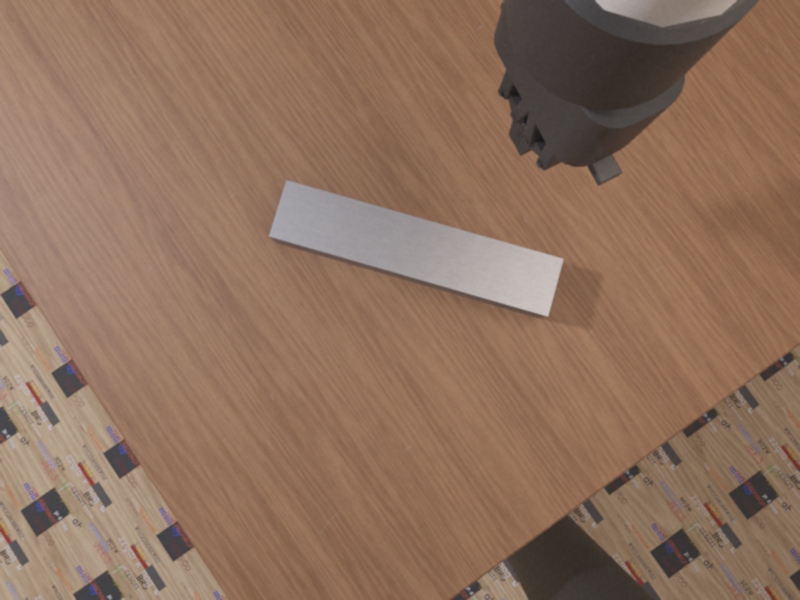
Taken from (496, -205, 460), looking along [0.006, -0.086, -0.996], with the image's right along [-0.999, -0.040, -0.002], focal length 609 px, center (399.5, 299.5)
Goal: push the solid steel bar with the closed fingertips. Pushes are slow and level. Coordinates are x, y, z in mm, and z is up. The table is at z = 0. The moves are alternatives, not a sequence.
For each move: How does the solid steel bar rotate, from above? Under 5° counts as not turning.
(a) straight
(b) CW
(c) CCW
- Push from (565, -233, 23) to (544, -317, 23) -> b
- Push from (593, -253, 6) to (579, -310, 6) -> b
